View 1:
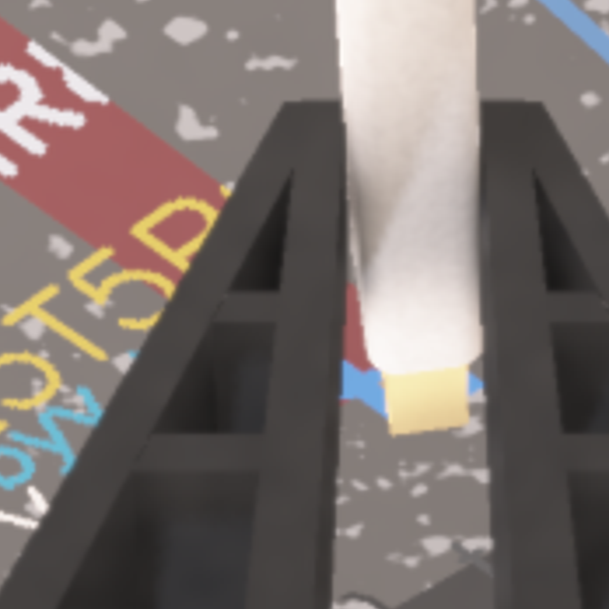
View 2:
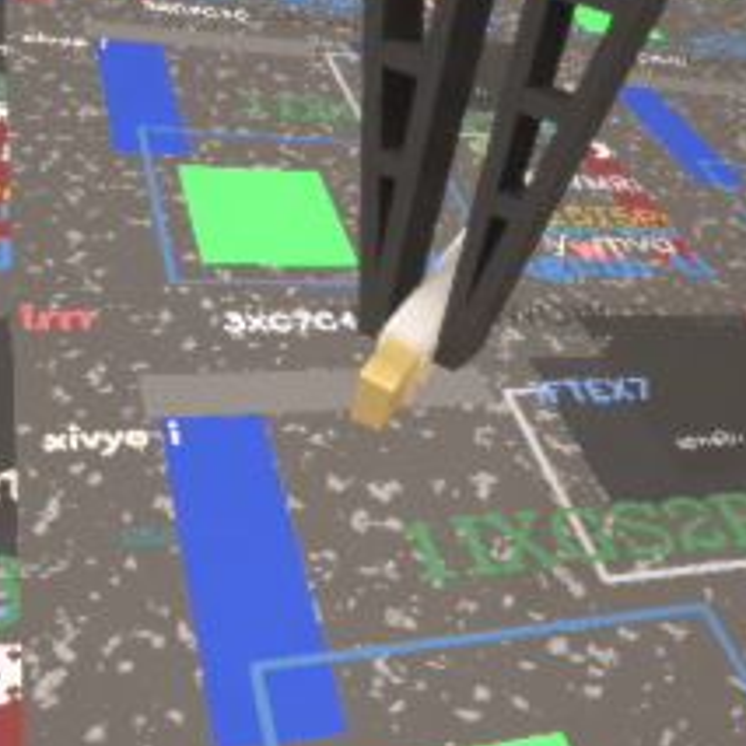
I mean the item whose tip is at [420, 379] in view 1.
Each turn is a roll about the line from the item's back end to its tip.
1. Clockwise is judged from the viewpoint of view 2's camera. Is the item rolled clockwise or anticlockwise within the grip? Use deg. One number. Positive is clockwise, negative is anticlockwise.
8
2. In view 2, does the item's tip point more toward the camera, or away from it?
toward
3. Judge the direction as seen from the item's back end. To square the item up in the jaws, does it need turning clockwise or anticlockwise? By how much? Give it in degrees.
8 degrees clockwise
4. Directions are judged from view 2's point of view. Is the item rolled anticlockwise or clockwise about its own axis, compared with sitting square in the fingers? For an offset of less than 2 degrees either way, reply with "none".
clockwise
